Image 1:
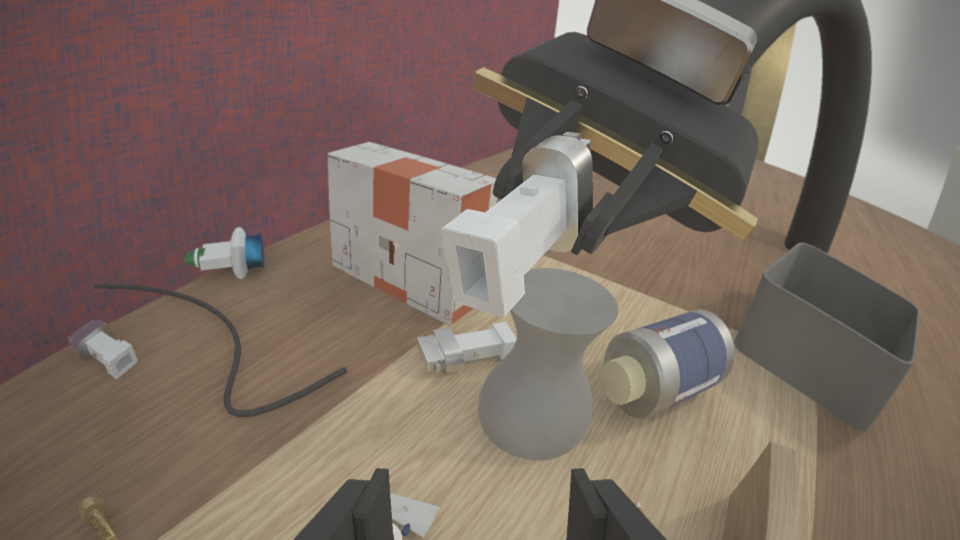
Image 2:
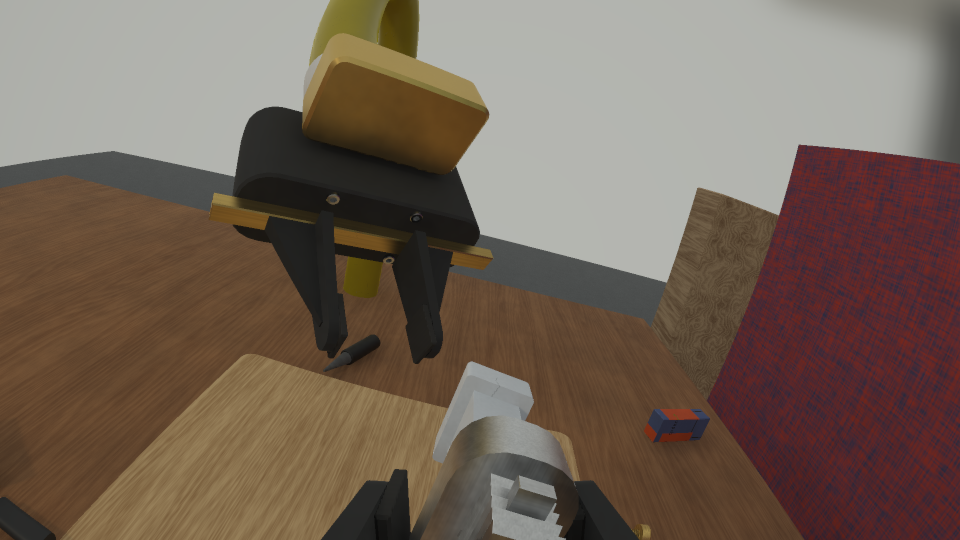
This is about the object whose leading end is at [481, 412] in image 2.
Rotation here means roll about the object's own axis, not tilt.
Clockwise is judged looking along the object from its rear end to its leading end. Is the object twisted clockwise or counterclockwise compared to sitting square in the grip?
Clockwise

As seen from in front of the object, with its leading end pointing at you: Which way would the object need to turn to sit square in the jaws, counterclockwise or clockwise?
Clockwise
